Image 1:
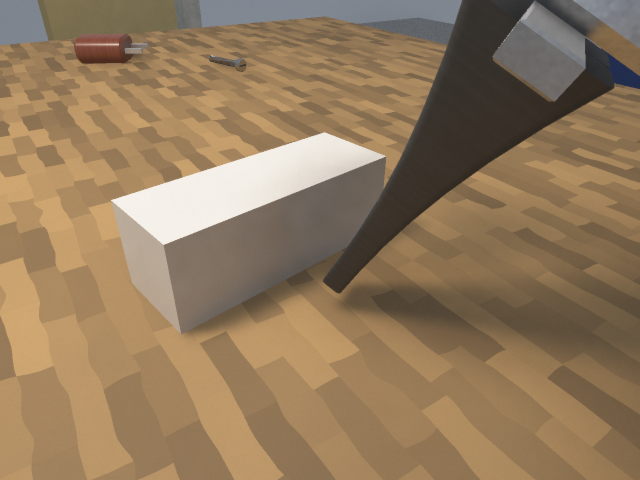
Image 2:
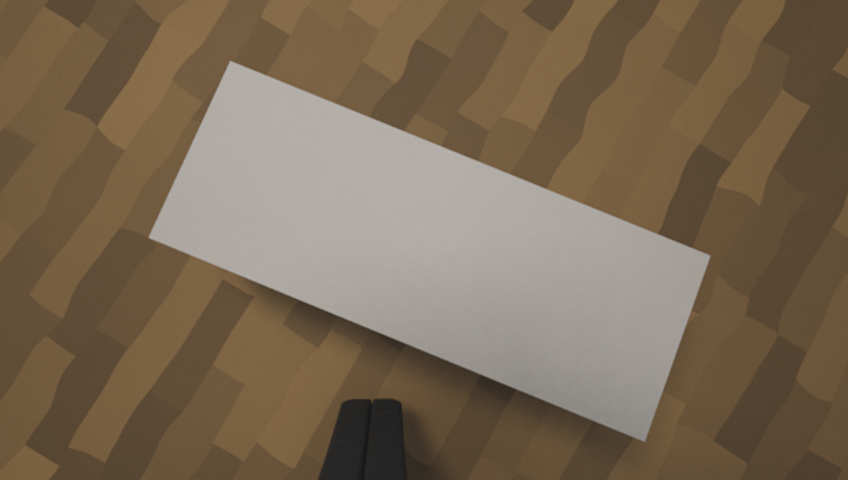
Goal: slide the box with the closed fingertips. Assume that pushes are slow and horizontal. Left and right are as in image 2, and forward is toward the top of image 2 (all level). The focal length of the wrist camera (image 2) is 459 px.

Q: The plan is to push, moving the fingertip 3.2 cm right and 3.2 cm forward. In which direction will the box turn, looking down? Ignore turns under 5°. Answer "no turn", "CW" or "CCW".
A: CCW
